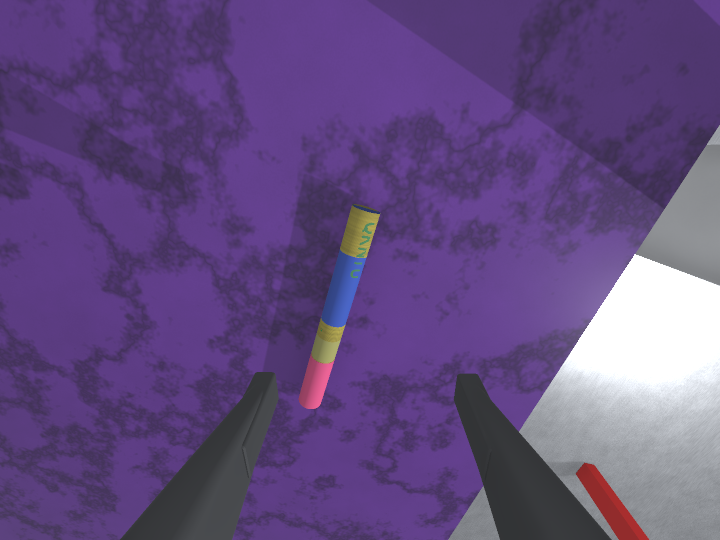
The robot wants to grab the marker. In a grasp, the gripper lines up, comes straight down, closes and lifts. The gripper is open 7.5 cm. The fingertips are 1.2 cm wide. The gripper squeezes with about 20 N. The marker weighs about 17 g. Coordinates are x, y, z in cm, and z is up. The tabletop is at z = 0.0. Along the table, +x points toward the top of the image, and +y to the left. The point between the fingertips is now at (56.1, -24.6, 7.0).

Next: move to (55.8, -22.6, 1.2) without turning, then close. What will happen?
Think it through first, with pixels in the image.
Open fingertips: (271, 320) and (394, 320)
Their height above the table: 1.2 cm
Way in: clear.
The fingers overlap it by 0.4 cm from their tips.
They meet a corner or a slope.
That's too steep for friction to hold.
Answer: It slips out of the fingers as they lift.
